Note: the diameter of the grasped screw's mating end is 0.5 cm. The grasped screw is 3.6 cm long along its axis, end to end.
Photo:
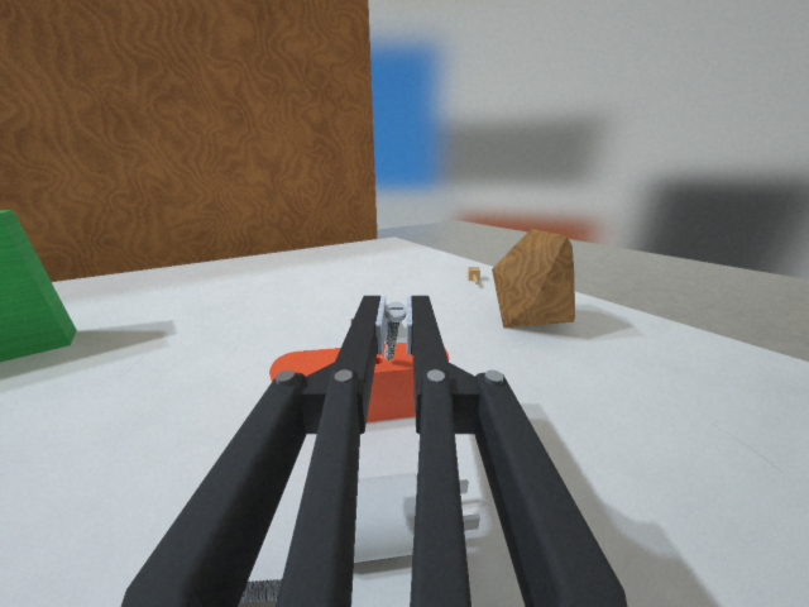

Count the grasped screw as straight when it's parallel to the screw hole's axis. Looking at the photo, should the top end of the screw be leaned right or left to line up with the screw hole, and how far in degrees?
Left, 5°

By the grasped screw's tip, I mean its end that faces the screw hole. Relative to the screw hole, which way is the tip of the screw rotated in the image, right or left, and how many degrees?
Left, 5 degrees

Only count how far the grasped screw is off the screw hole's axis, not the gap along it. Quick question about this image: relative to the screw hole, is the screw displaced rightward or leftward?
It's displaced rightward.

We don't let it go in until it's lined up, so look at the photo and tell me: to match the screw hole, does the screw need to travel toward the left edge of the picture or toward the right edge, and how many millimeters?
Toward the left edge, 6 mm

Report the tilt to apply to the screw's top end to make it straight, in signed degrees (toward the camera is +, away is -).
-21°

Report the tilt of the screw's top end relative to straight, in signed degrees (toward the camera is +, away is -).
+21°
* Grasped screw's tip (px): x=389, y=356
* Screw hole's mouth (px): x=377, y=359
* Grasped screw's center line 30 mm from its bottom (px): x=394, y=317
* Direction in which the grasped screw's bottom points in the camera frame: [-0.12, 0.71, 0.70]
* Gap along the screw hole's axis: 4 mm
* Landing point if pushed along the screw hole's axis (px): x=389, y=362
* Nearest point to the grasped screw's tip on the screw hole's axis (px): x=377, y=353
